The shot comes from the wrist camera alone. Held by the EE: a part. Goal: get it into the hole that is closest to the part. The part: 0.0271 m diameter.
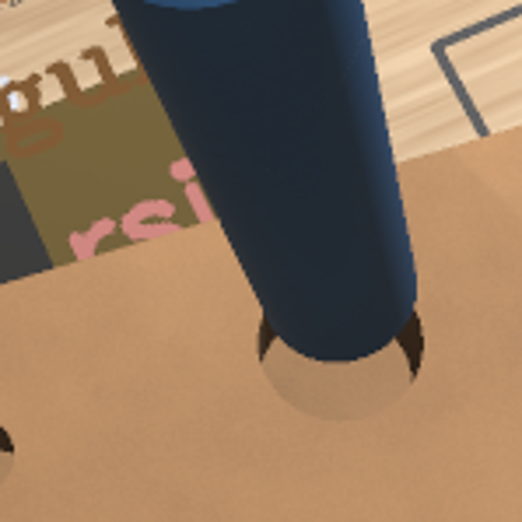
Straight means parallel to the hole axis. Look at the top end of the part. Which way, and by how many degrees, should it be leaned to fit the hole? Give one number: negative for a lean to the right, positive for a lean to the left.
-9°
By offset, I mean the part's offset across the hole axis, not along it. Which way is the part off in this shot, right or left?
It's off to the left.
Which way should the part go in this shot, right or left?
It should go right.
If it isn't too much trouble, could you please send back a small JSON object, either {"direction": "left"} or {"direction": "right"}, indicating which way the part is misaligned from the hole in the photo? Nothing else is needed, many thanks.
{"direction": "left"}
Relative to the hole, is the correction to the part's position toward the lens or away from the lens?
Toward the lens
